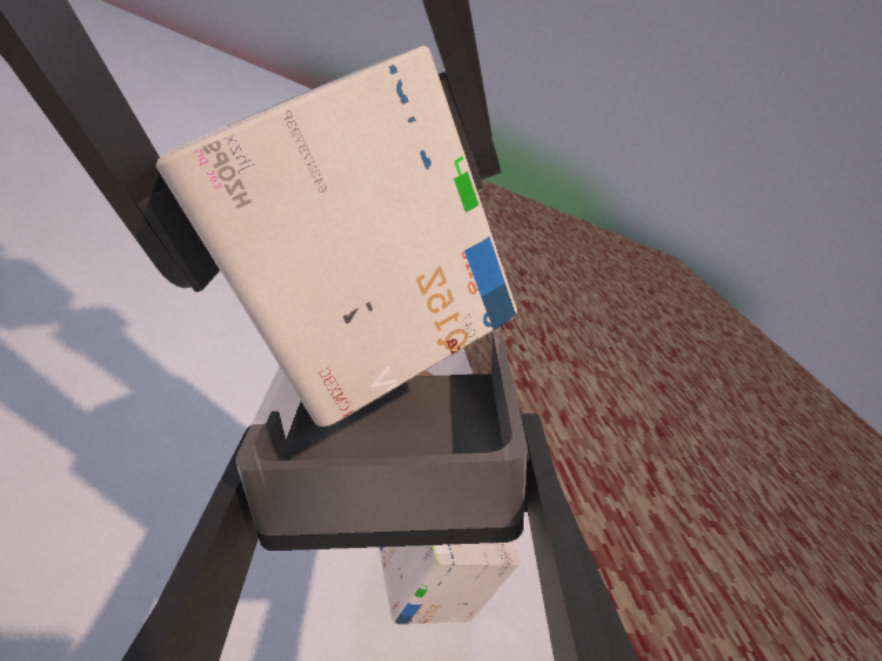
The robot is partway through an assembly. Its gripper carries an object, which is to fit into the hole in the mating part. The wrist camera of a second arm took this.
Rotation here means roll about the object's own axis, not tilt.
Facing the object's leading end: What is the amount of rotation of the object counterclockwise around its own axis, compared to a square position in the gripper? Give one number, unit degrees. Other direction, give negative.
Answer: -25
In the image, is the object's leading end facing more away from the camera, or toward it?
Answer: away
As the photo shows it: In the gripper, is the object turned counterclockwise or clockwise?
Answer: counterclockwise
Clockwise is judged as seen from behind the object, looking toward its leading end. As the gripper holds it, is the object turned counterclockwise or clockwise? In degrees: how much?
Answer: counterclockwise, 25°
